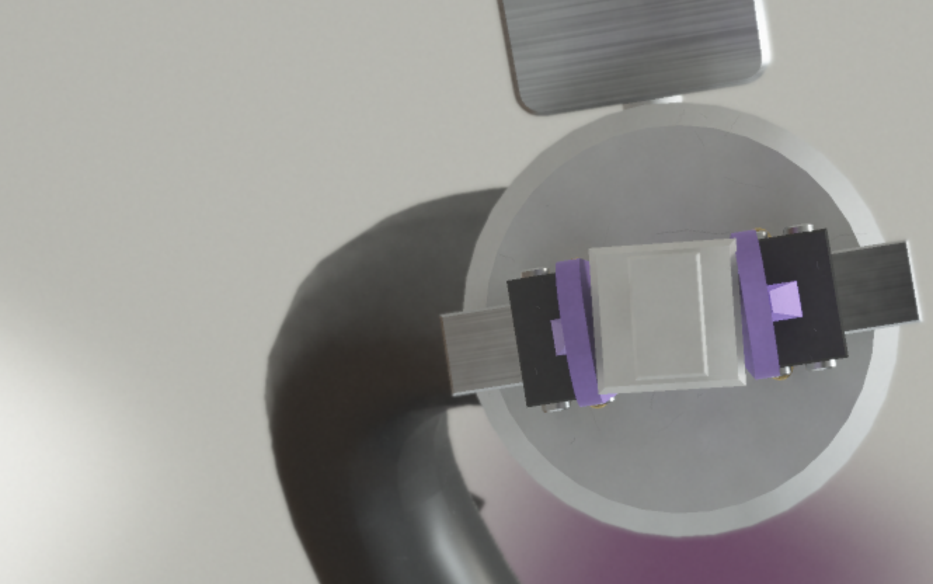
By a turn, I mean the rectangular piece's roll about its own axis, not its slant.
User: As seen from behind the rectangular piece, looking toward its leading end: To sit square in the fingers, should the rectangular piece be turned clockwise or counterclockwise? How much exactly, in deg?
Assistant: 5.4° clockwise

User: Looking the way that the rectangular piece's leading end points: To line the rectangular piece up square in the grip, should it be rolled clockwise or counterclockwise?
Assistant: Clockwise

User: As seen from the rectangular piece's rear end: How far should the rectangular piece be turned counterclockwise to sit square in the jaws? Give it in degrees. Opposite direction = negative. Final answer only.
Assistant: -5.4

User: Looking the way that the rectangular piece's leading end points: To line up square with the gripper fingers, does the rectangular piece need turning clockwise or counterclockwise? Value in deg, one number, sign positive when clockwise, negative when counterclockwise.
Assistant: +5.4
